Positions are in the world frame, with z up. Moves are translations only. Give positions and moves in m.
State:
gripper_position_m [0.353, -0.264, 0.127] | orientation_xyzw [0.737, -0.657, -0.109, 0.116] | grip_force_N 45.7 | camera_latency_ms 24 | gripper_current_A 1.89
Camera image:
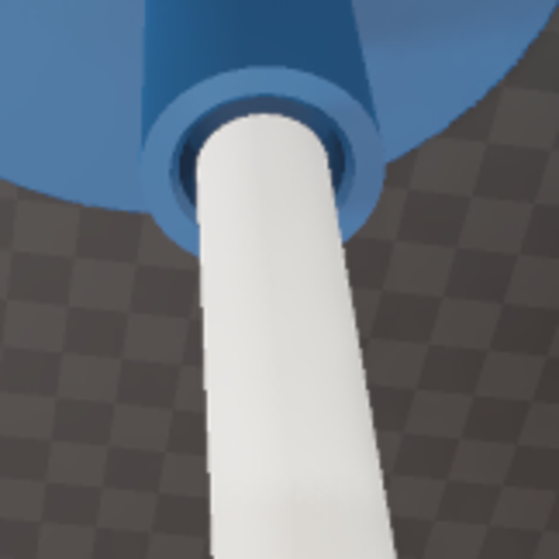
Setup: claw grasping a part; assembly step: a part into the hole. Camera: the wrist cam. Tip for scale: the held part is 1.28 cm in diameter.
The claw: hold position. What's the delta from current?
[0.000, 0.000, 0.000]

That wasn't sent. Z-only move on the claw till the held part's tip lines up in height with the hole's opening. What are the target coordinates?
[0.353, -0.264, 0.127]
